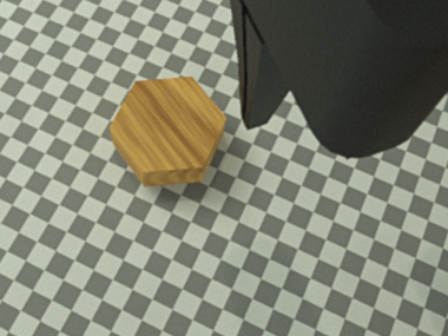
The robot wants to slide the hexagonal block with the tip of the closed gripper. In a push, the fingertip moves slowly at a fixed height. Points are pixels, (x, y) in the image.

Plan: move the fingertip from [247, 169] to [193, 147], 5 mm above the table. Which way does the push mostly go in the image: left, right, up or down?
left

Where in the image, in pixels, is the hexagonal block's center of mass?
[168, 131]

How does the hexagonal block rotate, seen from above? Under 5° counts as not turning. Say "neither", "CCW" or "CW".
neither
